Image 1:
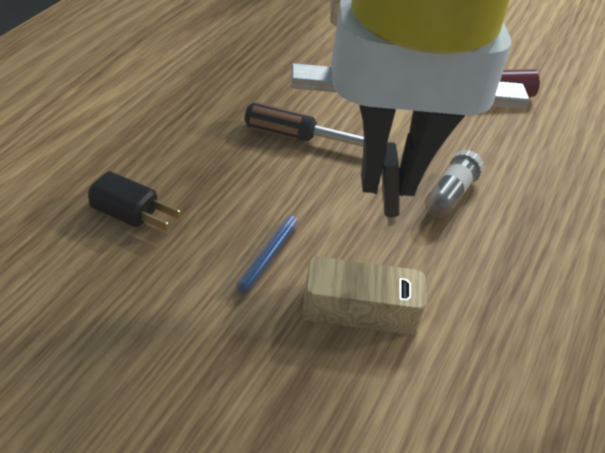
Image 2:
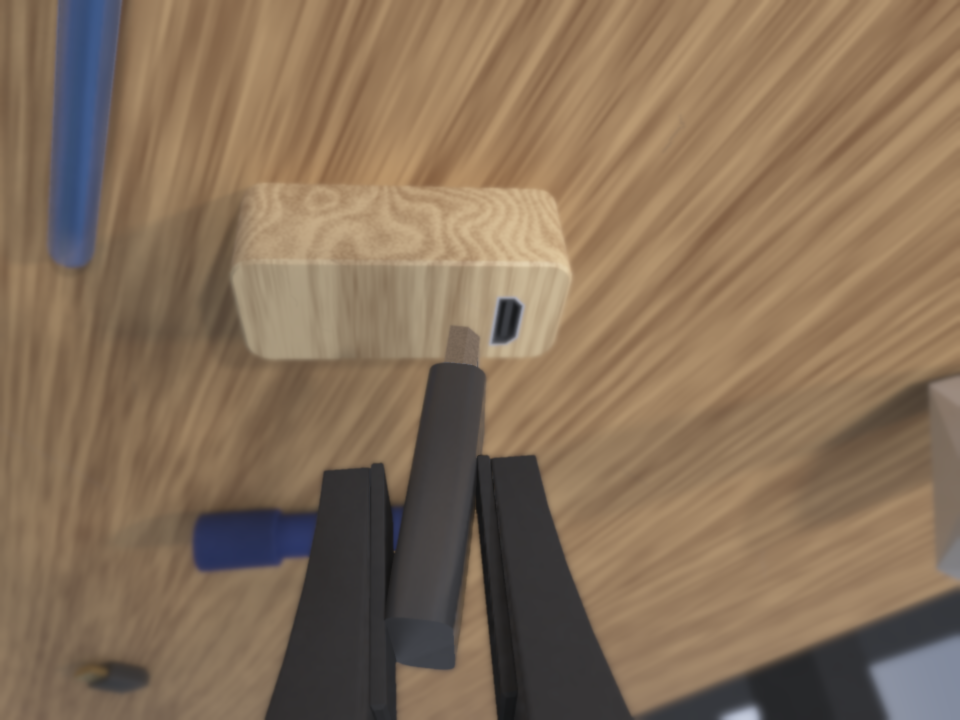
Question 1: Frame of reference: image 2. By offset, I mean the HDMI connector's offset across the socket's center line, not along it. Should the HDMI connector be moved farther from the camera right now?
Yes
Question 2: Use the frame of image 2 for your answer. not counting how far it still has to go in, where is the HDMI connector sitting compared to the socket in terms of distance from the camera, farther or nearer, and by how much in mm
nearer, 27.4 mm
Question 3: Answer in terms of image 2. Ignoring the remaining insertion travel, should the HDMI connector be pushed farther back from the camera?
Yes.
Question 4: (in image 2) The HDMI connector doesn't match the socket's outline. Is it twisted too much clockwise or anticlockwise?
anticlockwise
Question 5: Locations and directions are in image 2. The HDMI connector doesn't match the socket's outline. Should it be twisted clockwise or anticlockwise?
clockwise
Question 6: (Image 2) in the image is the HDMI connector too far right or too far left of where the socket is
too far left
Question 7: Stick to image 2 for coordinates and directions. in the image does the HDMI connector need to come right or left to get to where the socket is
right
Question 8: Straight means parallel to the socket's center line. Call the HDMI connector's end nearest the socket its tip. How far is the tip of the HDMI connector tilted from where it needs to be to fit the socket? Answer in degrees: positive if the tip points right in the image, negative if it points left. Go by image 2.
+11.0°
